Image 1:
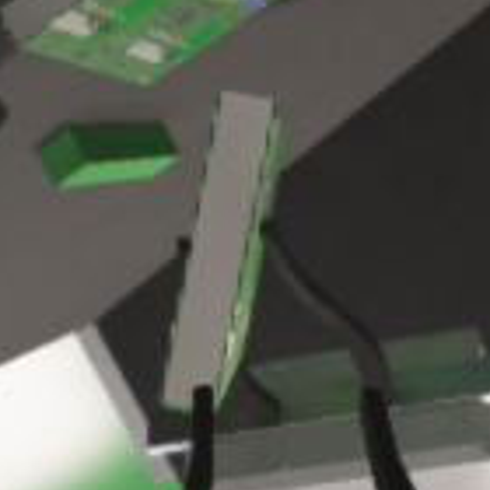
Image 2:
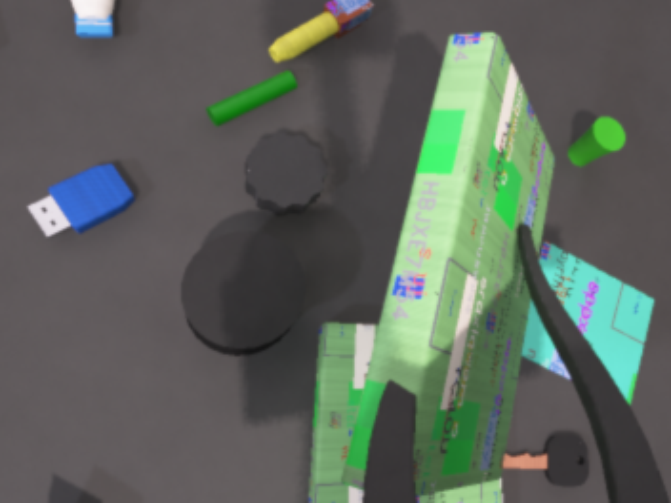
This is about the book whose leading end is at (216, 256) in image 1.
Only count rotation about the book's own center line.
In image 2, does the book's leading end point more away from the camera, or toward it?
away

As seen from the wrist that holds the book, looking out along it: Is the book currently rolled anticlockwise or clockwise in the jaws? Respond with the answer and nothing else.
anticlockwise
